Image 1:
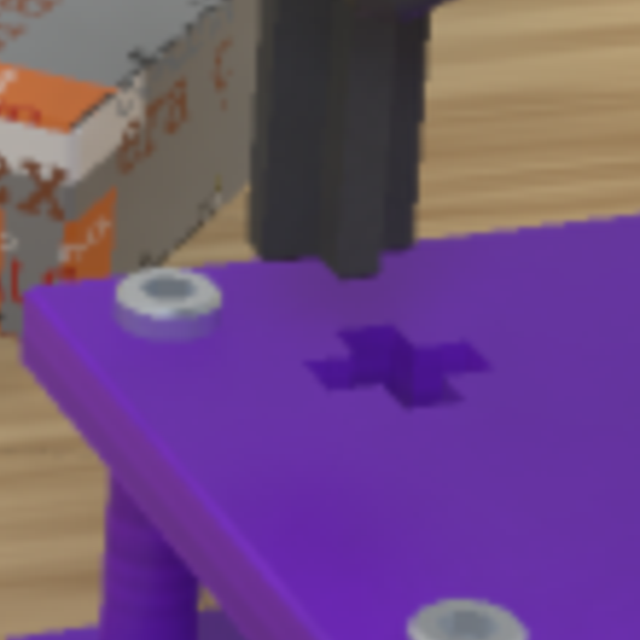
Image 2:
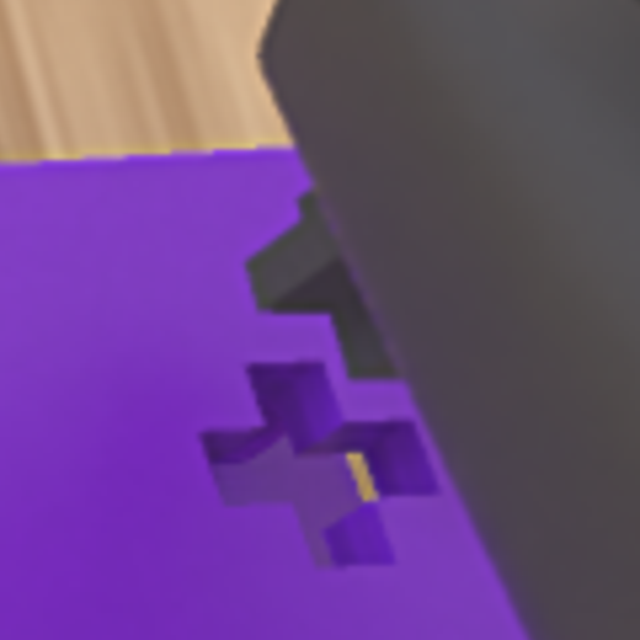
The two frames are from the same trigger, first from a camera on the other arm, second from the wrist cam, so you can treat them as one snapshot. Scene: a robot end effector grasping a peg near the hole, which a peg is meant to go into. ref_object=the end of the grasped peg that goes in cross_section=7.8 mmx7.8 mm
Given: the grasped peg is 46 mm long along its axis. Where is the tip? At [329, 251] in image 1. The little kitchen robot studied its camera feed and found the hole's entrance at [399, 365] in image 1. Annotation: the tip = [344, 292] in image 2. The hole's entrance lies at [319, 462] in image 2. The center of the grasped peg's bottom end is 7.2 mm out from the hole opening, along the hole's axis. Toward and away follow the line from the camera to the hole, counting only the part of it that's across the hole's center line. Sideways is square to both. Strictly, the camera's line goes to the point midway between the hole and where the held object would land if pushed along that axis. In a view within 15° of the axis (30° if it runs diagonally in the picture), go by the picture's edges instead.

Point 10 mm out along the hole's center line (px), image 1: [414, 180]
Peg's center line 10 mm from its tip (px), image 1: [342, 57]
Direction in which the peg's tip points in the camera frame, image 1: [-0.07, 0.92, 0.38]
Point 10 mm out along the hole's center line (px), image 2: [448, 375]
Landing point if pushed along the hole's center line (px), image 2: [257, 358]
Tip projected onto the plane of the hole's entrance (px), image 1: [319, 386]

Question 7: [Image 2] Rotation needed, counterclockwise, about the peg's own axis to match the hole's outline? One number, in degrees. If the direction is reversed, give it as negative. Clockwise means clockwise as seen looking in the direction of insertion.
+3.8

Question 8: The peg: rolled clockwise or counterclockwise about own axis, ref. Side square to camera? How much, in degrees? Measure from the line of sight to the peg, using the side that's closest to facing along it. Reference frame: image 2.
32.6° clockwise

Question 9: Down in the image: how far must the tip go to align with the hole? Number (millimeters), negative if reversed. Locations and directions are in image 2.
+4.6

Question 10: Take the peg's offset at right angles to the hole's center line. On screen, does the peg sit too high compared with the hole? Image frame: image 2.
Yes

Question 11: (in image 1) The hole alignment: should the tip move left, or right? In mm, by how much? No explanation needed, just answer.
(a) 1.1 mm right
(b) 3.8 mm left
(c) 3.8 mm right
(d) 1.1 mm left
c
